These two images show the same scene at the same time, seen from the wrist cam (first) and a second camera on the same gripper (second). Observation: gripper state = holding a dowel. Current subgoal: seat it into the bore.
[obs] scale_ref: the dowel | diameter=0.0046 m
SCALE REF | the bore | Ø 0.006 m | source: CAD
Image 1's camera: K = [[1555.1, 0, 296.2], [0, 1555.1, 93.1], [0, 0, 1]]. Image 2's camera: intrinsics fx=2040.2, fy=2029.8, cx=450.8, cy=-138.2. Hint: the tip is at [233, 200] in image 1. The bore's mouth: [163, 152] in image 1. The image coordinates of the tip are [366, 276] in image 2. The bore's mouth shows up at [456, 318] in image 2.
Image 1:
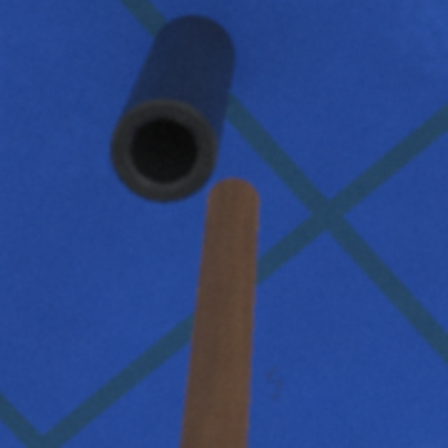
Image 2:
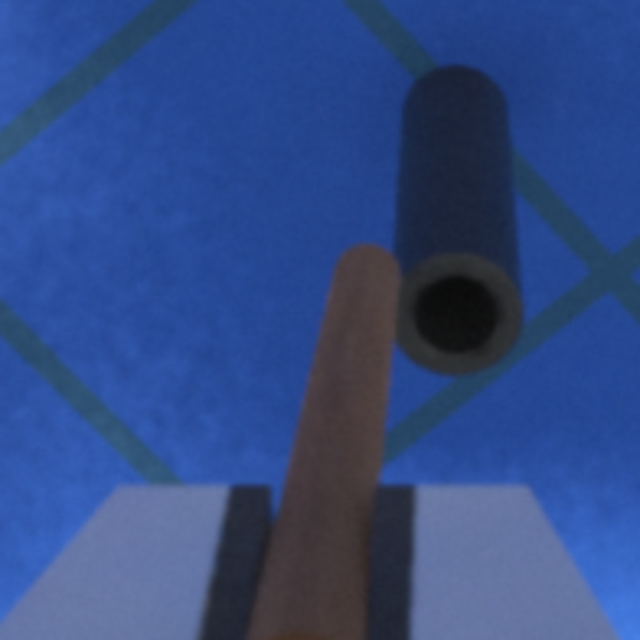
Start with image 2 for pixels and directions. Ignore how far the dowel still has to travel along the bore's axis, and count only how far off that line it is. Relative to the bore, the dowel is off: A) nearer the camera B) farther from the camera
A
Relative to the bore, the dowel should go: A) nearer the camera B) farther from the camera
B
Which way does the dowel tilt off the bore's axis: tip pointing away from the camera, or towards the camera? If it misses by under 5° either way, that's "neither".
Away
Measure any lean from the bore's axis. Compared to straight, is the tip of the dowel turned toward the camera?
No
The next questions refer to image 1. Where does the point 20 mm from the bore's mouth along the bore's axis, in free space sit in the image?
[141, 224]
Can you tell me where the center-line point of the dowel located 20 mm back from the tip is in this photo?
[223, 328]
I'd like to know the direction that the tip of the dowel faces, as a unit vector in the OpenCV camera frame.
[0.00, -0.42, 0.91]
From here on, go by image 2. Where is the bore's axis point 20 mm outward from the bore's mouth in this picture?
[456, 465]
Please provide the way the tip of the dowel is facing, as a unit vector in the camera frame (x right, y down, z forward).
[0.00, -0.03, 1.00]
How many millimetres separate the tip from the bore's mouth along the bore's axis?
2 mm
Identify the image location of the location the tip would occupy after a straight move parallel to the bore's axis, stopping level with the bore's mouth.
[367, 266]
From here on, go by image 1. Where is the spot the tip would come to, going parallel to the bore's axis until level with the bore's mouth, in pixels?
[234, 195]
